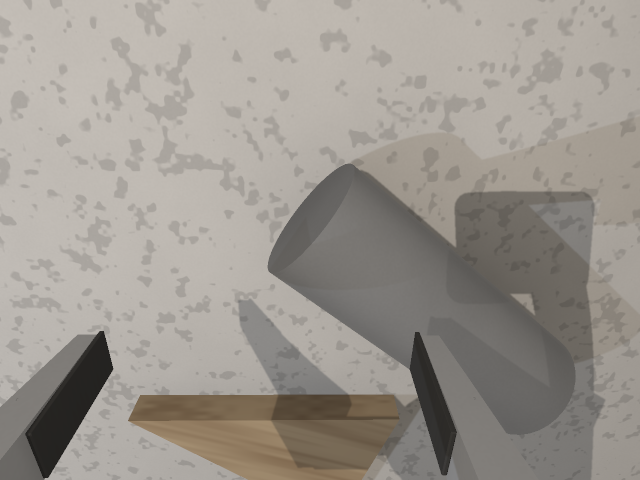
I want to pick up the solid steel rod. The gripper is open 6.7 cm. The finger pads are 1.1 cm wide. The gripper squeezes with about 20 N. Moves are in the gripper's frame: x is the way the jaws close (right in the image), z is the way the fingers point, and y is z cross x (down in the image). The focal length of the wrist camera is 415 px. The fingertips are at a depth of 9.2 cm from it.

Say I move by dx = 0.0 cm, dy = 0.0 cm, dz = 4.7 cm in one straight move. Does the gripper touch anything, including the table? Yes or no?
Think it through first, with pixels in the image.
Path of the gripper's tip: (262, 350) to (277, 252)
Height above the table: 5.9 cm to 1.2 cm
After 2.1 cm, a finger hits the solid steel rod at (396, 312).
Answer: Yes
